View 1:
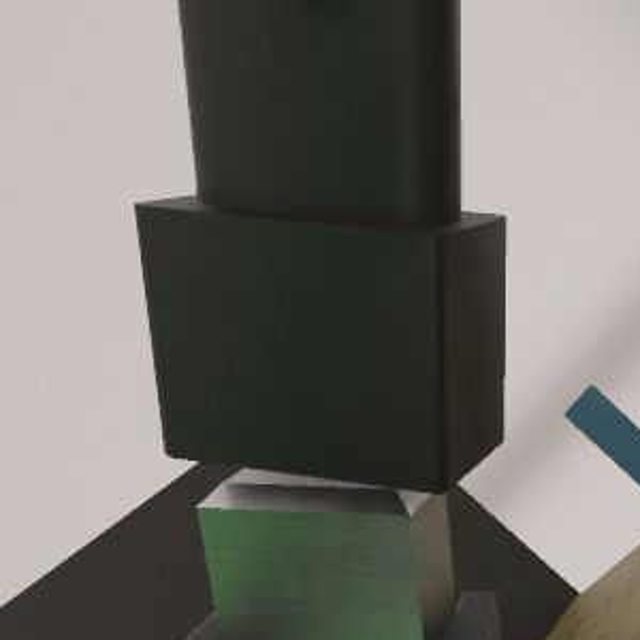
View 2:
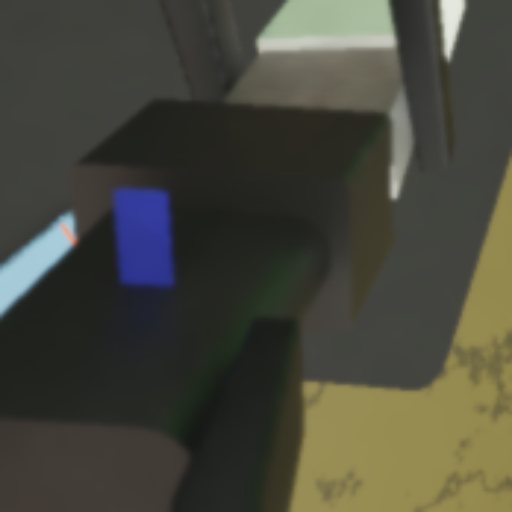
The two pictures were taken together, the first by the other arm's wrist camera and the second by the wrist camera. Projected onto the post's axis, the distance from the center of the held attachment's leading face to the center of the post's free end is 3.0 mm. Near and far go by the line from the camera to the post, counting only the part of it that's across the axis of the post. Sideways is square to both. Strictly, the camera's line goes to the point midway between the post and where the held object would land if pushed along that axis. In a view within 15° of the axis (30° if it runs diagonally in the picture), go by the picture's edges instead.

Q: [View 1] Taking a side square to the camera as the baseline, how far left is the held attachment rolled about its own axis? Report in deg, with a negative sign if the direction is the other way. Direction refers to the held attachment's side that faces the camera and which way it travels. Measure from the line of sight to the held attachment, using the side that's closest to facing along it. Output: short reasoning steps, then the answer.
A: Across its leading end, its midline runs from [212, 431] to [478, 466]
Square to the camera, that would run from [187, 453] to [486, 444]
So it's rolled about 28° left
=> +28

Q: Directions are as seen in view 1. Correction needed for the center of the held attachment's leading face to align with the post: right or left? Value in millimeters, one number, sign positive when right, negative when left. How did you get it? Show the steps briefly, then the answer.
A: Leading end at [343, 448], post at [322, 474]
Gap along the axis ≈ 3.0 mm
Pushed straight on, it lands at [346, 476]
Its miss has a component of 23.8 px right
Scale that way ≈ 10.17 px/mm
Offset = 23.8 / 10.17 = 2.3 mm
=> -2.3

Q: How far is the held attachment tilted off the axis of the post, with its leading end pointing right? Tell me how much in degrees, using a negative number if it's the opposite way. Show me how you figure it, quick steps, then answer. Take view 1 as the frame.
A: Leading end at [343, 448]
30 mm back along its center line: [326, 137]
If it were straight, that would be at [304, 136]
The difference has a component of 22.1 px right
At about 11.51 px/mm, that's 22.1 / 11.51 = 1.9 mm
Its rear end leans asin(1.9 / 30) = 4° that way, so its leading end points left
=> -4

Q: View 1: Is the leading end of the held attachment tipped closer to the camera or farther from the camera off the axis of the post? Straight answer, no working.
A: Farther

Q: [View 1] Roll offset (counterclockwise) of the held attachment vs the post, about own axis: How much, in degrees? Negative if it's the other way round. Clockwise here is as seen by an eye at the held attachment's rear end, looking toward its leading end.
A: -4

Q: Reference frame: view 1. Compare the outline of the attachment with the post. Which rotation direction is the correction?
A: Counterclockwise

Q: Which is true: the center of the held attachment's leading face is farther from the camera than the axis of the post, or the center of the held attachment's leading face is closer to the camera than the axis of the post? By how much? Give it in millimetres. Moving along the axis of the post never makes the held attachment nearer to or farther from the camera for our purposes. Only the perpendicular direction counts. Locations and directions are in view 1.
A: 1.2 mm closer

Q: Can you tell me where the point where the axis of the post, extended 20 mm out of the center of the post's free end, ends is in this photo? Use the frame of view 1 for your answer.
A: [296, 279]

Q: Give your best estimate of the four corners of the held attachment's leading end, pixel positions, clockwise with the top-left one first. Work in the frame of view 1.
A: [158, 457], [259, 408], [507, 440], [445, 497]

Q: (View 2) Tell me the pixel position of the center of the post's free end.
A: [299, 166]

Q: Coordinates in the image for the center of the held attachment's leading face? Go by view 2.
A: [273, 175]

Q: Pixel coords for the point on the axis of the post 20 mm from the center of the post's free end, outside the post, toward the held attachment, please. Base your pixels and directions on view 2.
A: [267, 228]

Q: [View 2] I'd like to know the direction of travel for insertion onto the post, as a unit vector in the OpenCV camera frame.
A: [-0.03, -0.35, 0.93]

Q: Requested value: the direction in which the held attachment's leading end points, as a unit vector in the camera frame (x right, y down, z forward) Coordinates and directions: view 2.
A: [0.04, -0.35, 0.94]

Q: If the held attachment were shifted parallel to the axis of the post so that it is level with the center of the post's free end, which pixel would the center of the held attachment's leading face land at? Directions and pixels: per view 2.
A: [277, 166]
